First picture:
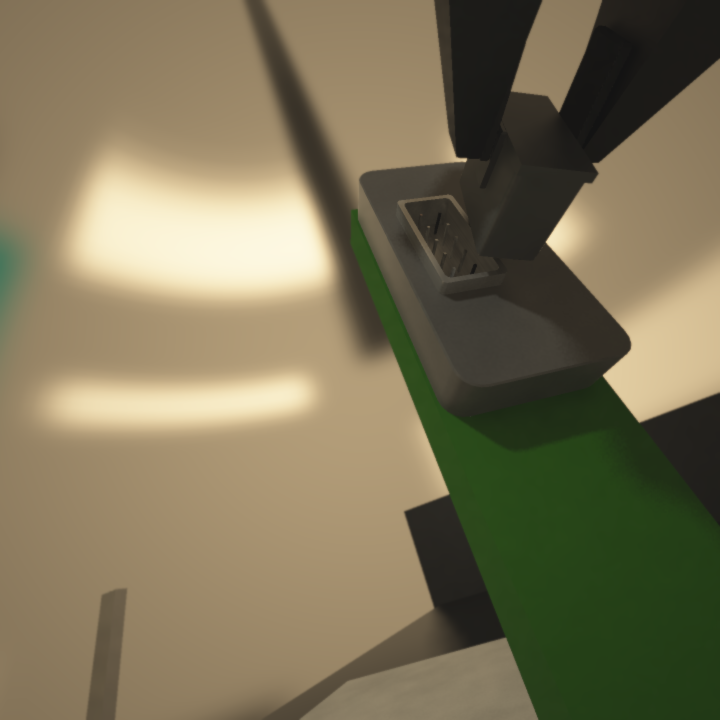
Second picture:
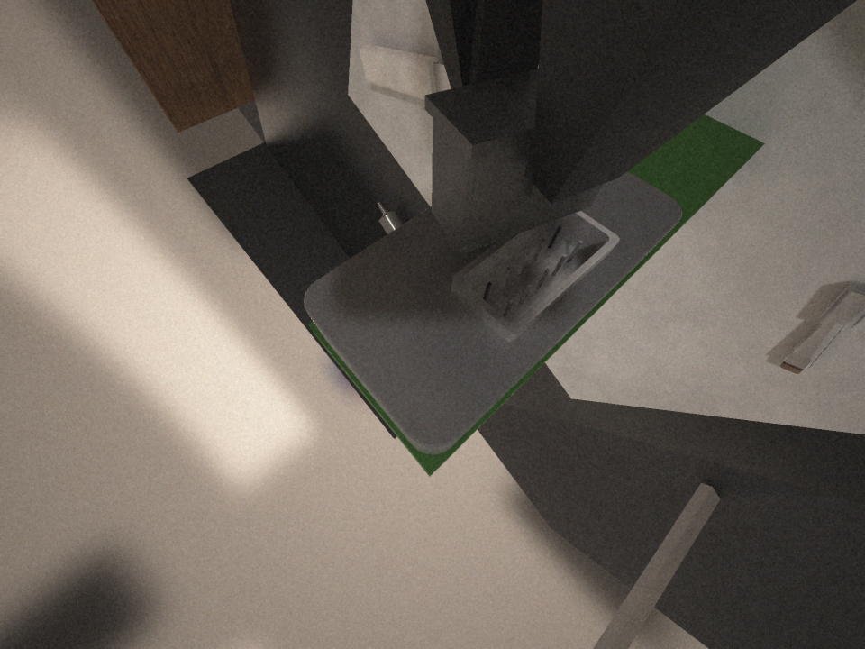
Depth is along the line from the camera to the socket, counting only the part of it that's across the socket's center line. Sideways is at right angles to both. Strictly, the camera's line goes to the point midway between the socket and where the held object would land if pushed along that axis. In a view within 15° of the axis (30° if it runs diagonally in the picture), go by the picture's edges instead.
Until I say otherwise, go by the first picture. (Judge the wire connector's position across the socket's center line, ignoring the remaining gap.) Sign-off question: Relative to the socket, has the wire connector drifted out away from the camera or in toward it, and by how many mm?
Out away from the camera, 4.8 mm

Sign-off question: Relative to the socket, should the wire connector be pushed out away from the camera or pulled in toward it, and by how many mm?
In toward the camera, 4.8 mm

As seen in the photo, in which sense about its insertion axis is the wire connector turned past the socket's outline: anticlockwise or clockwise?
clockwise

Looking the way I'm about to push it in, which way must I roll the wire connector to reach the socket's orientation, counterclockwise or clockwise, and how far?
Counterclockwise, 16°.

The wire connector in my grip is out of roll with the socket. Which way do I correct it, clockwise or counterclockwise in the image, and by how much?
Counterclockwise, by 16°.

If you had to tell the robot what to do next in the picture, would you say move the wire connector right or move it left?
I'd say move it left.

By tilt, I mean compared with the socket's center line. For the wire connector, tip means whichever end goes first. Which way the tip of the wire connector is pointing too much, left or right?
It points too much to the left.

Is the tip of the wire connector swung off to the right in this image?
No.

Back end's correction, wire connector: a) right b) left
b
